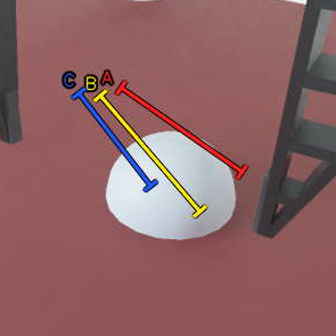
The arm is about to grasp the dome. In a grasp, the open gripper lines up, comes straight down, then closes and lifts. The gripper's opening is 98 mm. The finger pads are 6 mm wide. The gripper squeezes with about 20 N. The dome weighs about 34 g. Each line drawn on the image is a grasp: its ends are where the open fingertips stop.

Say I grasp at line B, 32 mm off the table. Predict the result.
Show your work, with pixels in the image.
Open fingertips: (100, 95) and (199, 211)
Way in: clear.
Between the pads: nothing. They close 6 mm short of it.
Answer: The fingers miss it, and close on air.
